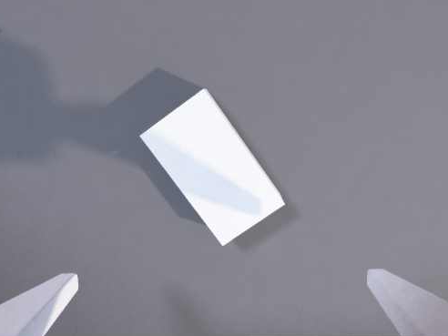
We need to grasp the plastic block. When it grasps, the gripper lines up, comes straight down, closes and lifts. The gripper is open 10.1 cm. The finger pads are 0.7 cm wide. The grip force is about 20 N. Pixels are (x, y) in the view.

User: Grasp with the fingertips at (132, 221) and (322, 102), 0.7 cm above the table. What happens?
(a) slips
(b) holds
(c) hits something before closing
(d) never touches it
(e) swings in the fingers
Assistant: b
